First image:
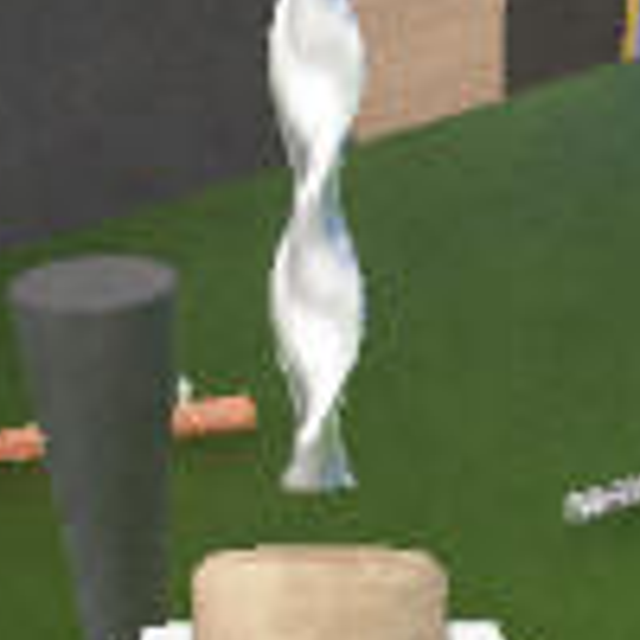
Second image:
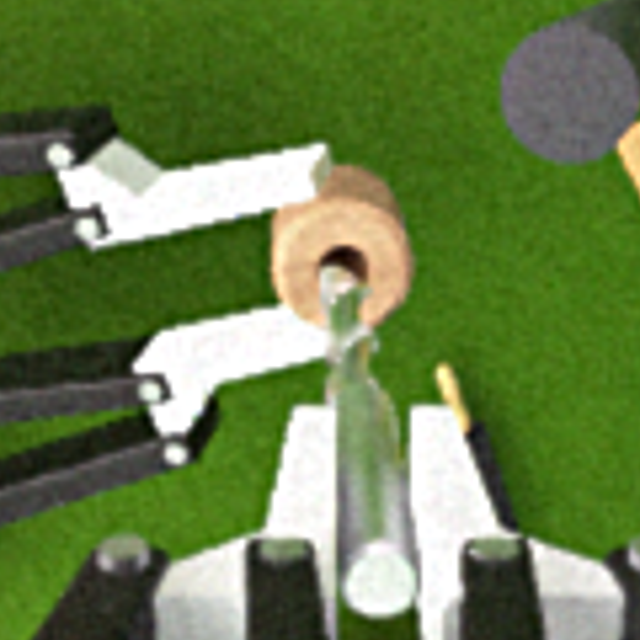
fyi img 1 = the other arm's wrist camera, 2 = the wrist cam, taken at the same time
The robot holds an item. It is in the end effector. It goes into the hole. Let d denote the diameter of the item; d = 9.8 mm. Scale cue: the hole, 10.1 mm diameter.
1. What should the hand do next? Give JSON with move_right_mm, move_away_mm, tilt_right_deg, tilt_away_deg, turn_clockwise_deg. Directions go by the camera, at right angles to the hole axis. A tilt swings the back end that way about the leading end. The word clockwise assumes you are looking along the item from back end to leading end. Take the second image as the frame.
{"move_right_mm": 0.0, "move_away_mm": 0.0, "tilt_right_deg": 0, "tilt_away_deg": 0, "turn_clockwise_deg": 0}

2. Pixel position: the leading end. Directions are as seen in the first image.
[317, 487]

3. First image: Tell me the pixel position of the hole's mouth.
[317, 555]

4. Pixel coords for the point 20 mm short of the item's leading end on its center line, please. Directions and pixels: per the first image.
[317, 295]

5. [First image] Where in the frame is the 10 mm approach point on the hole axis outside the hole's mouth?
[317, 460]

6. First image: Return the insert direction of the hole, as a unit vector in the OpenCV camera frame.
[0.01, 1.00, 0.09]

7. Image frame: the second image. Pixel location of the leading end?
[344, 282]

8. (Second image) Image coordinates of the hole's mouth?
[343, 270]

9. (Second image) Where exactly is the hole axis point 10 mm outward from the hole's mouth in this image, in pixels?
[345, 287]

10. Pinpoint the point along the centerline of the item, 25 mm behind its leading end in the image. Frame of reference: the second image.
[350, 331]

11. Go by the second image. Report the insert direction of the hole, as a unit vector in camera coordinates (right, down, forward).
[-0.05, -0.39, 0.92]

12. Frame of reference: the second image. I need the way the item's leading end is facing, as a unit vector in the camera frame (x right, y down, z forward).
[-0.05, -0.39, 0.92]

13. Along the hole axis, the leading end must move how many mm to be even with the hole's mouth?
7.1 mm

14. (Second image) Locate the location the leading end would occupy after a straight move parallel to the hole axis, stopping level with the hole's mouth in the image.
[343, 270]

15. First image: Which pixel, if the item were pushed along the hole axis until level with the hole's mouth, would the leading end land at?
[317, 555]
